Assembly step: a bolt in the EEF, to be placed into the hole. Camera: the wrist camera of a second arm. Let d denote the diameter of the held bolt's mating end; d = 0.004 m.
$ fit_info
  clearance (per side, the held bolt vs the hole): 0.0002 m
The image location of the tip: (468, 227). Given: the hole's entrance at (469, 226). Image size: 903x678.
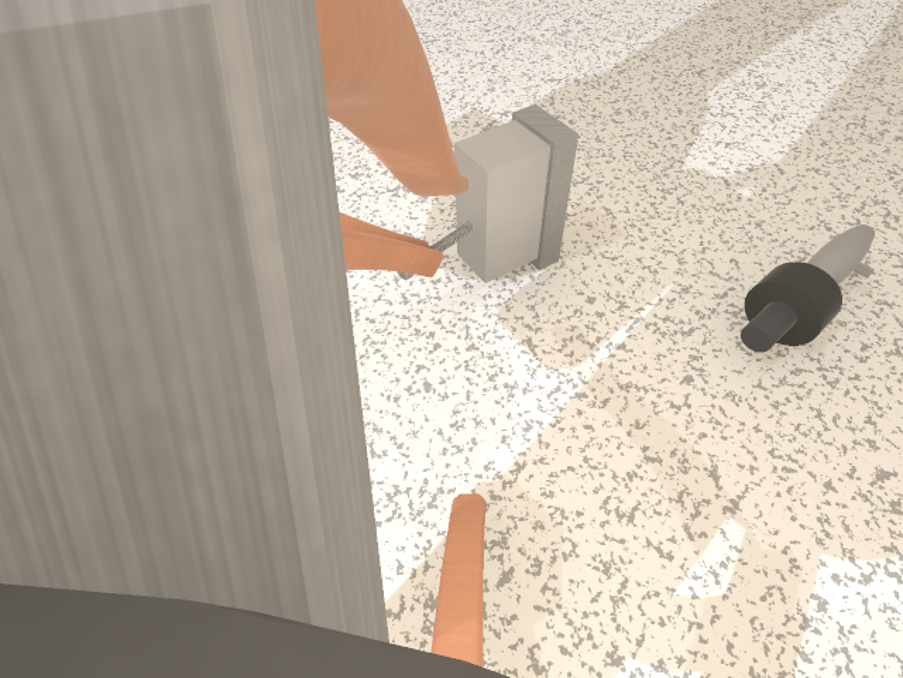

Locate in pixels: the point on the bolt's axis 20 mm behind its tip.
(425, 256)

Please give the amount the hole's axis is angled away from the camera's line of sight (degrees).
65

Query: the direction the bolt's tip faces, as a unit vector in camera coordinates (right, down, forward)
[0.73, -0.56, 0.39]

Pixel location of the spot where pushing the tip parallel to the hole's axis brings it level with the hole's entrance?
(472, 225)

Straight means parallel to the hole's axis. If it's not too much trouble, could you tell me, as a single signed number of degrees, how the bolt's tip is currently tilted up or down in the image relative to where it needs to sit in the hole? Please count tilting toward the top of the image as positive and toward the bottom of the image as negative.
+8°

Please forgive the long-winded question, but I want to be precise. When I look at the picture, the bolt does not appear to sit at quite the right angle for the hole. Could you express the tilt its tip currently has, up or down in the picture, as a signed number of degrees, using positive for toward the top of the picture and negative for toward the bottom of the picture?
+8°

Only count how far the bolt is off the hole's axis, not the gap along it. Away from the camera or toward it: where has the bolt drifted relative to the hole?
Toward it
